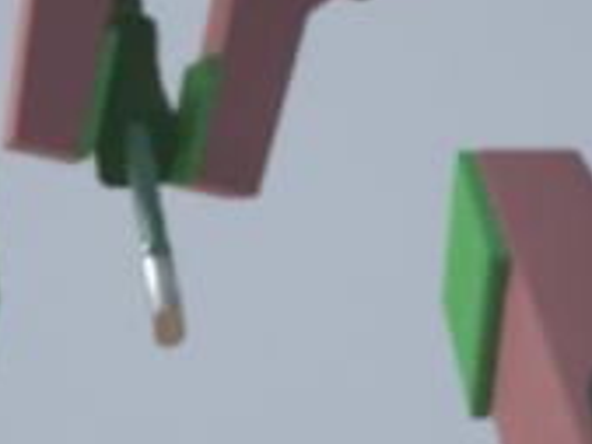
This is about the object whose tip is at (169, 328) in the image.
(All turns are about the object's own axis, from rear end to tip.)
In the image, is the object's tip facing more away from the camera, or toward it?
Toward

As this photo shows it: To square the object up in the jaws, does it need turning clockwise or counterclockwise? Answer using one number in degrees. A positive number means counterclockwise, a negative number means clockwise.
-19.4

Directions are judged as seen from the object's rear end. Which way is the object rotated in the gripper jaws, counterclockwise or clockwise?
Clockwise

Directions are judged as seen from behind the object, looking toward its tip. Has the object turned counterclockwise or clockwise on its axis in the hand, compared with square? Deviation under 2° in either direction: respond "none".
Clockwise
